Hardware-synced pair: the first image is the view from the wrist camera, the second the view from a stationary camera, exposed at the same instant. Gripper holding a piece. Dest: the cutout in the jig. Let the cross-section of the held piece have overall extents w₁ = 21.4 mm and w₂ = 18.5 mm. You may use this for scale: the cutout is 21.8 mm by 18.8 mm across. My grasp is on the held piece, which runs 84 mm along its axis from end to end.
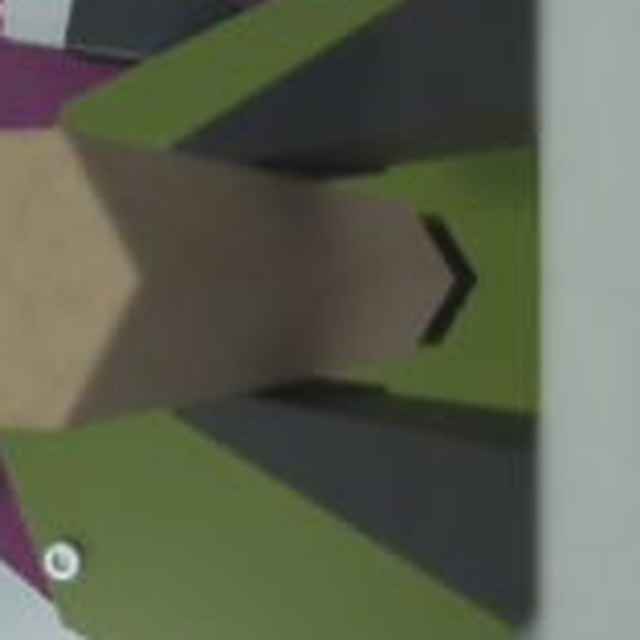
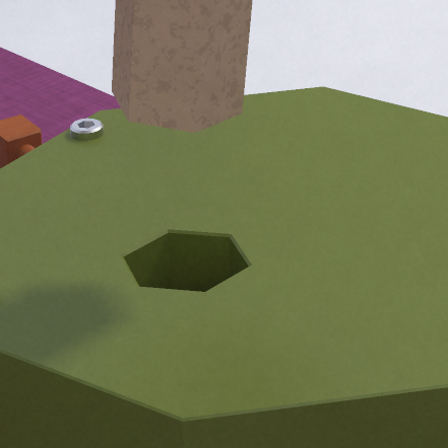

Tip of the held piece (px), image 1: (365, 279)
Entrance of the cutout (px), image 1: (399, 279)
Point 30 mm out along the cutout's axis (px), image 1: (363, 279)
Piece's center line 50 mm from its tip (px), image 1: (201, 279)
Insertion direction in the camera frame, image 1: [0.38, 0.00, 0.93]
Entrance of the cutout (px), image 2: (185, 259)
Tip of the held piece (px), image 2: (176, 102)
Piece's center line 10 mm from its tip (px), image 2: (180, 43)
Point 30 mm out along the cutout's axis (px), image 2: (176, 94)
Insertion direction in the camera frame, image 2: [0.04, 0.83, 0.55]
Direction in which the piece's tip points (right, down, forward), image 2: [-0.07, 0.82, 0.57]
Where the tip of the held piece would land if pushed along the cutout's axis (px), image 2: (185, 259)
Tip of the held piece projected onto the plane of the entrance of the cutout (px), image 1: (399, 279)
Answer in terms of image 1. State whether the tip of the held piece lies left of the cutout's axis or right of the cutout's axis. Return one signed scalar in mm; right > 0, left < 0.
0.0
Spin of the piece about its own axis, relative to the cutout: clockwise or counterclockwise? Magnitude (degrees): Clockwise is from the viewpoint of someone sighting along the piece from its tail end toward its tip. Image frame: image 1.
0 deg
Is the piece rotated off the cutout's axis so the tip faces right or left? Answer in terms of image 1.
Right
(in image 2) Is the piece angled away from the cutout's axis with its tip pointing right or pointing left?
Left
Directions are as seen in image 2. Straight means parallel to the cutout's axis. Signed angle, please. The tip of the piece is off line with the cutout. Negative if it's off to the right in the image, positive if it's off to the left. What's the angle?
6°
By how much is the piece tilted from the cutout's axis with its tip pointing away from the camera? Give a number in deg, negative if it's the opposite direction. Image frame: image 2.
2
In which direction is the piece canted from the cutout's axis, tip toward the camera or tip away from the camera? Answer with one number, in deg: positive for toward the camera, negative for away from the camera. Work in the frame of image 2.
-2
